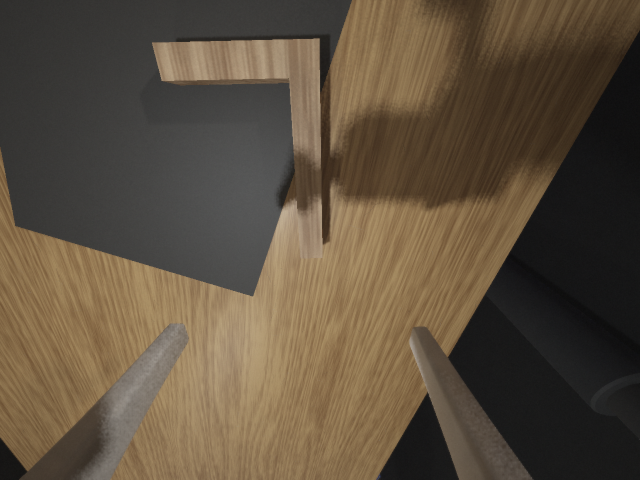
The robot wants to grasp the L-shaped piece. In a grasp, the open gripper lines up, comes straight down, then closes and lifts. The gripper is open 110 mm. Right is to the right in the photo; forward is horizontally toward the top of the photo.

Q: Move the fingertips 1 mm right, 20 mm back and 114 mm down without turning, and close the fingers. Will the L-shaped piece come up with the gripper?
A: Yes

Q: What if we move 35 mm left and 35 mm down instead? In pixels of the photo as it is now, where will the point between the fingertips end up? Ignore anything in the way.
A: (246, 288)

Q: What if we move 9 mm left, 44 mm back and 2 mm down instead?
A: (287, 386)
